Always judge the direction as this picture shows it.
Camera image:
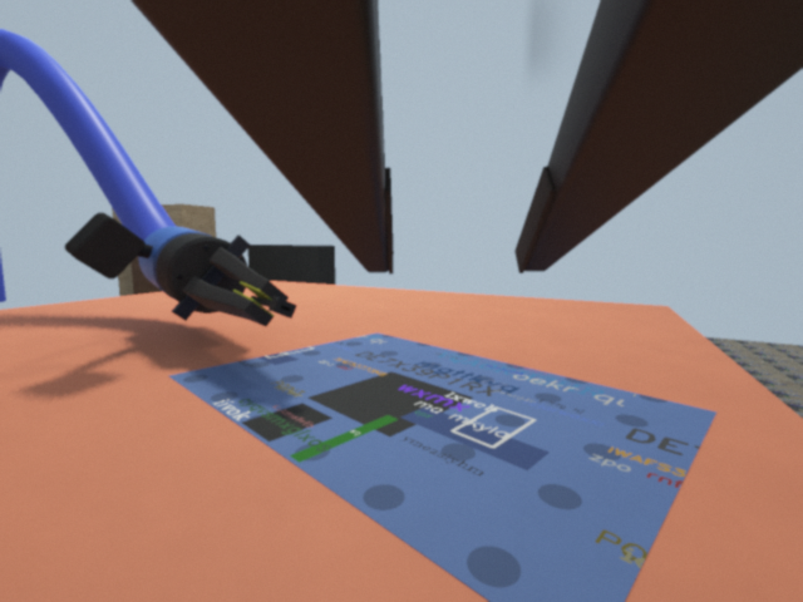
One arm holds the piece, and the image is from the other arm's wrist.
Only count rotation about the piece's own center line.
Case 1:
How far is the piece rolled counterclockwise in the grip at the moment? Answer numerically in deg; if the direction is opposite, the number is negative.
15
